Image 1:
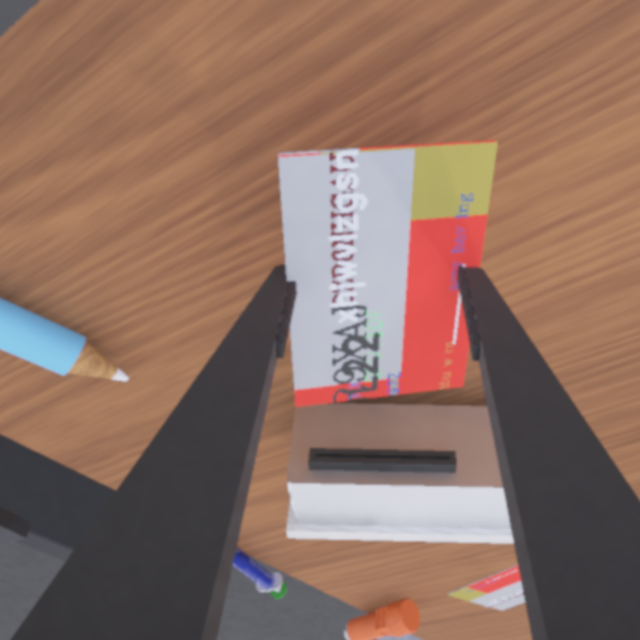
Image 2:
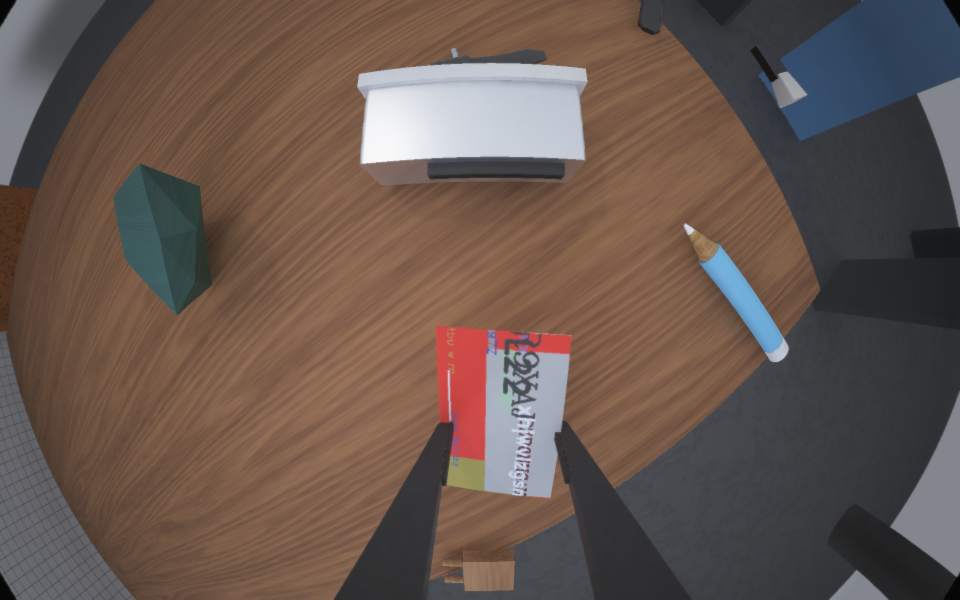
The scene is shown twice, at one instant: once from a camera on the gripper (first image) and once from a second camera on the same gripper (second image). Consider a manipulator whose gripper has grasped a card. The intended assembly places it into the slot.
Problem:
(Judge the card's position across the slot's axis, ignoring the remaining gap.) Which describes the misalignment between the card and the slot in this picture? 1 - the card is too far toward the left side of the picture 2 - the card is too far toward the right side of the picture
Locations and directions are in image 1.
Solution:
1
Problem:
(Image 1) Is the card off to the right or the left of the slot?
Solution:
It's off to the left.
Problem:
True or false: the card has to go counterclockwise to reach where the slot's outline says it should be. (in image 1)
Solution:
False.
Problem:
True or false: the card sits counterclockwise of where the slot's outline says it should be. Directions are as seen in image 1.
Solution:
True.
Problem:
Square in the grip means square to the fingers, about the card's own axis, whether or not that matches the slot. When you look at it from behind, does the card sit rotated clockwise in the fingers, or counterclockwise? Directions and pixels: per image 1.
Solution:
counterclockwise
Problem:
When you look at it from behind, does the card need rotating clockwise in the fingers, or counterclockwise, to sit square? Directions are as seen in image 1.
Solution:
clockwise
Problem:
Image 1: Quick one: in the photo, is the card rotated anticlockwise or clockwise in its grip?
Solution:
It's rotated anticlockwise in its grip.
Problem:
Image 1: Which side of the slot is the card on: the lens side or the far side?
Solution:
the lens side
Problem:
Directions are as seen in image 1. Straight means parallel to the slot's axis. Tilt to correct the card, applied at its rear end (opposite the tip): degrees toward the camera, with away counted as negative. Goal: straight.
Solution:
10°
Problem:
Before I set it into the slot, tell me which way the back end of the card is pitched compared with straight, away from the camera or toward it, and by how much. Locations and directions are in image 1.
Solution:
Away from the camera by 10°
